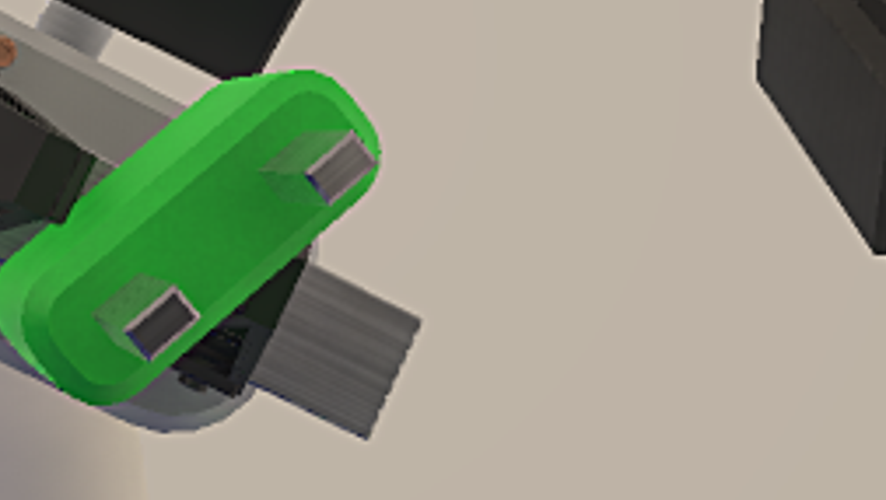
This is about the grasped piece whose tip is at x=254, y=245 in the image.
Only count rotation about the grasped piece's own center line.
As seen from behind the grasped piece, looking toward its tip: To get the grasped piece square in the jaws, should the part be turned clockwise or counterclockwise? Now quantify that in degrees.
Clockwise, 24 deg

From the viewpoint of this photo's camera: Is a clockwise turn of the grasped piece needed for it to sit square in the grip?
No
